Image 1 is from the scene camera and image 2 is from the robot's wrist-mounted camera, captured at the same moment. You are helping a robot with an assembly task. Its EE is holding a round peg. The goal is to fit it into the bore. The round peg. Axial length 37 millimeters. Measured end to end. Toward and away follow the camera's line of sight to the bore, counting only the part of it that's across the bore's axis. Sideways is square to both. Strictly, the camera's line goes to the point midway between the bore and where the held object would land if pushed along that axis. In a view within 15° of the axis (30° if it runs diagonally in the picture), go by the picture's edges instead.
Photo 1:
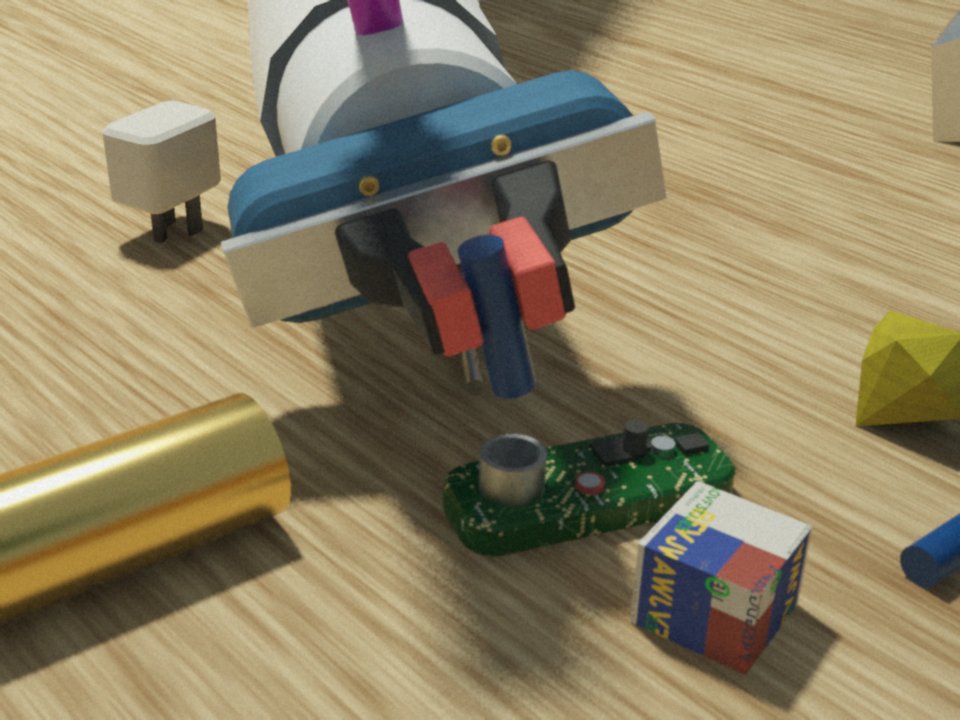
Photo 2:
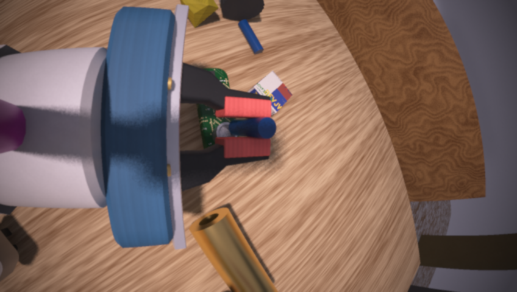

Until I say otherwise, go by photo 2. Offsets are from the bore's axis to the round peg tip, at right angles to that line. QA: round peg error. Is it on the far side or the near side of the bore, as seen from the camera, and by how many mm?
Near side, 1 mm

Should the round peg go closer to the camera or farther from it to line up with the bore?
Farther

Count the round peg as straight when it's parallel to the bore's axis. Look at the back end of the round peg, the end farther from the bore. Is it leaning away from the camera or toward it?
Toward it

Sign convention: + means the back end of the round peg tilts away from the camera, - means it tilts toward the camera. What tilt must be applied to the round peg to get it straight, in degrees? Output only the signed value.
+7

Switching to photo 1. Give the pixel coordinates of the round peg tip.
(514, 385)

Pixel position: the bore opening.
(513, 452)

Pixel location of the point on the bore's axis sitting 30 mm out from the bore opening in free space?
(517, 342)

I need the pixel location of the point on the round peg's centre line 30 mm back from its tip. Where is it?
(487, 274)

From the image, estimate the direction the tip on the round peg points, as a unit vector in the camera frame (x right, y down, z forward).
[0.21, 0.82, 0.53]

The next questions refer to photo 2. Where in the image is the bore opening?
(227, 133)

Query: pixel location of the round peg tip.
(236, 127)

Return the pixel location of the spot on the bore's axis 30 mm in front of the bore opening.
(245, 122)

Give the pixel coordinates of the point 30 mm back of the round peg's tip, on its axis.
(260, 127)

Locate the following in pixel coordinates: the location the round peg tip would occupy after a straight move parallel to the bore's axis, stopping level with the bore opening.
(225, 133)

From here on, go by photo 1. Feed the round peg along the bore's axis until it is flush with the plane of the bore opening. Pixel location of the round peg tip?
(511, 450)

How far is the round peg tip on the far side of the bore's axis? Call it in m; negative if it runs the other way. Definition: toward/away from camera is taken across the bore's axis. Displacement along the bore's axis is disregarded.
+0.001

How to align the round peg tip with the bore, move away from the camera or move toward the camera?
Toward
